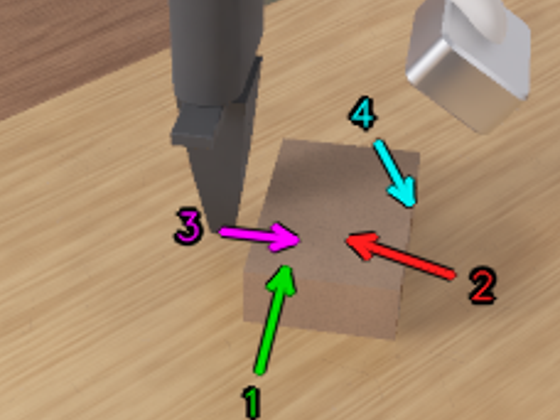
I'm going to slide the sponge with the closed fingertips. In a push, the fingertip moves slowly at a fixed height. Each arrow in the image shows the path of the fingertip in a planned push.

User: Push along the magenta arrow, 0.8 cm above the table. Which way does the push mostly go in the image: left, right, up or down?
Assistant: right

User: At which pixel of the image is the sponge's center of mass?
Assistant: [335, 233]

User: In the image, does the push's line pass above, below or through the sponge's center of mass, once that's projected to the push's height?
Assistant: Through it

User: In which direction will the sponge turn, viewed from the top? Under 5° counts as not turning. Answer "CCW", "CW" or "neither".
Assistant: neither
